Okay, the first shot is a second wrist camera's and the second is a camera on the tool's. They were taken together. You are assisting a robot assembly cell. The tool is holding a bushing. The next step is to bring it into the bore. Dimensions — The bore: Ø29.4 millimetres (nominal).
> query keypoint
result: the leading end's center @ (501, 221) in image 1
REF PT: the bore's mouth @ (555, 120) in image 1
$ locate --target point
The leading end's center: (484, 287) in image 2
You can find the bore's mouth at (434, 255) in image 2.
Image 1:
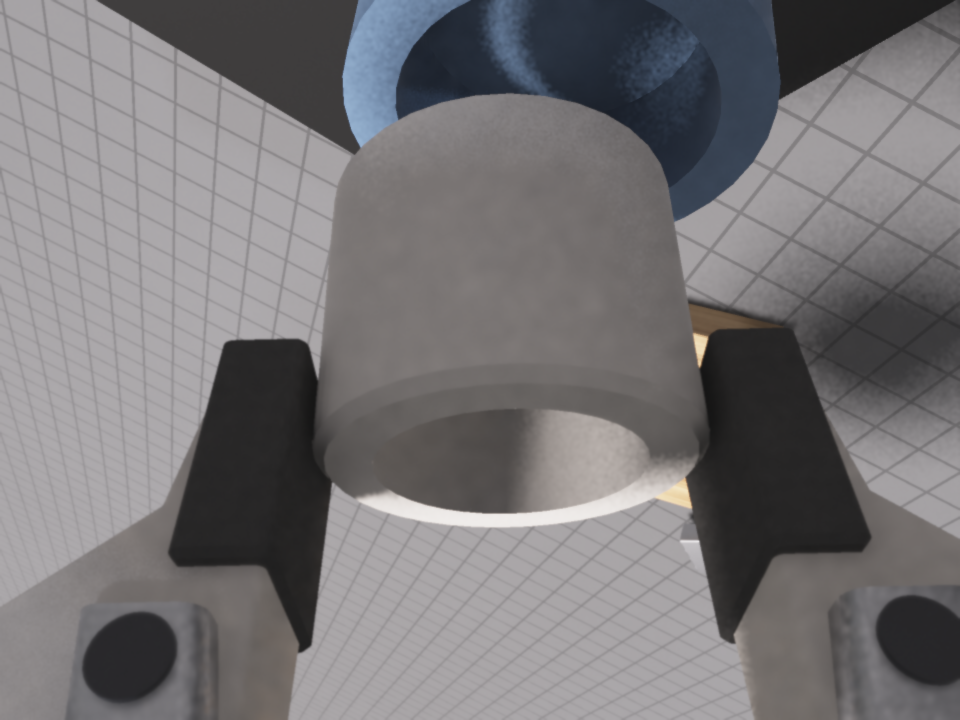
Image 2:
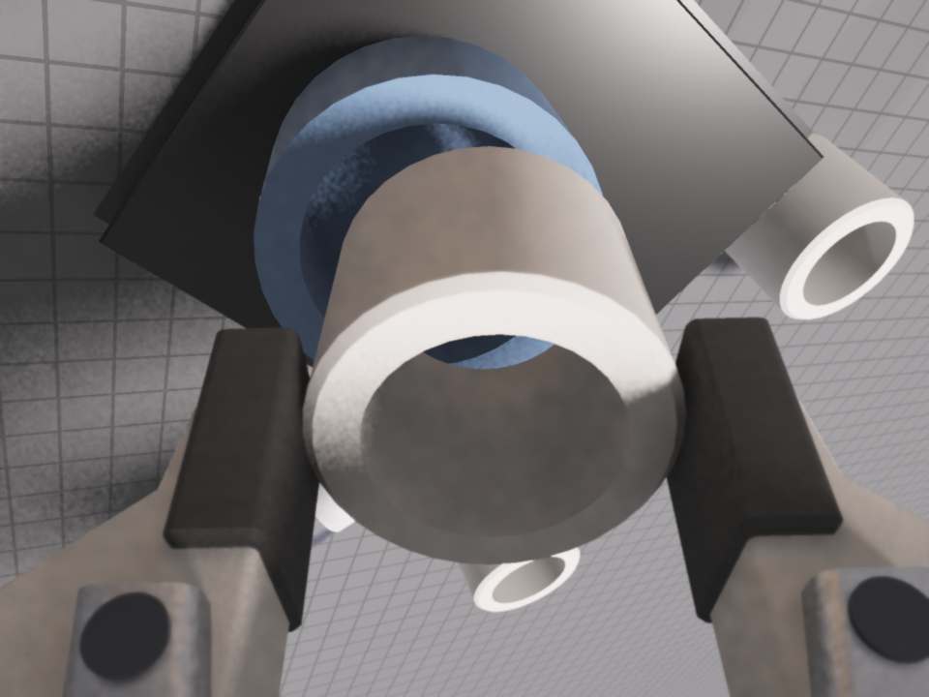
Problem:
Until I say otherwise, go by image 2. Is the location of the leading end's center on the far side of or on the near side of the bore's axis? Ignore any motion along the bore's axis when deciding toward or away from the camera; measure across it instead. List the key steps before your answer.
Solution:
Image 2: leading end at (484, 287), bore at (434, 255)
Image 1: leading end at (501, 221), bore at (555, 120)
Let g be the gap along the axis, d the offset away from image 2's camera, and s the offset to the right in image 2
s ≈ 4.3 mm
In image 2 it looks 3.9 mm out along the axis: 0.45 g + 0.89 d - 0.05 s = 3.9
In image 1 it looks 8.6 mm out along the axis: 0.72 g - 0.68 d + 0.1 s = 8.6
Solving: g = 10.6 mm, d = -0.8 mm
Answer: Near side
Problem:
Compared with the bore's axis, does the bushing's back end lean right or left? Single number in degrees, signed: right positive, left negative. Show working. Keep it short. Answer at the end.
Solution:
Leading end at (484, 287)
20 mm back along its center line: (492, 418)
If it were straight, that would be at (519, 409)
The difference has a component of 27.8 px left
At about 12.82 px/mm, that's 27.8 / 12.82 = 2.2 mm
Its back end leans asin(2.2 / 20) = 6° that way, so its leading end points right
Answer: -6
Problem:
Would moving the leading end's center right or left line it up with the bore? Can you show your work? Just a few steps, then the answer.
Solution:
Leading end at (484, 287), bore at (434, 255)
Gap along the axis ≈ 10.6 mm
Pushed straight in, it lands at (471, 241)
Its miss has a component of 39.4 px right
Scale that way ≈ 9.06 px/mm
Offset = 39.4 / 9.06 = 4.3 mm
Answer: Left
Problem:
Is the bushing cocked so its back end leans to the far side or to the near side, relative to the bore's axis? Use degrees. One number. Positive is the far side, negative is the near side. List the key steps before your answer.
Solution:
Leading end at (484, 287)
20 mm back along its center line: (492, 418)
If it were straight, that would be at (519, 409)
The difference has a component of 3.6 px to the far side
At about 10.03 px/mm, that's 3.6 / 10.03 = 0.4 mm
Its back end leans asin(0.4 / 20) = 1° that way, so its leading end points to the near side
Answer: +1
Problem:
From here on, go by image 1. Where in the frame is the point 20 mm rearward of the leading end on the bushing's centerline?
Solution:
(509, 430)
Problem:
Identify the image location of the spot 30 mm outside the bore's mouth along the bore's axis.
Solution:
(537, 422)
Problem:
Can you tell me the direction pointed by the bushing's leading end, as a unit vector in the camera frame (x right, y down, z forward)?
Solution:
[-0.02, -0.87, 0.49]
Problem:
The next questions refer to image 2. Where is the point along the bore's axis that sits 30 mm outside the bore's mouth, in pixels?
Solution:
(465, 423)
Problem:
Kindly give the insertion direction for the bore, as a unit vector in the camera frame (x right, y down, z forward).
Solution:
[-0.11, -0.54, 0.83]
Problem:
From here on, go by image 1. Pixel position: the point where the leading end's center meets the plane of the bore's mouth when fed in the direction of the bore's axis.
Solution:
(509, 129)
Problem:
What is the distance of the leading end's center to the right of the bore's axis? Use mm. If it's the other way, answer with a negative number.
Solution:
-4.1
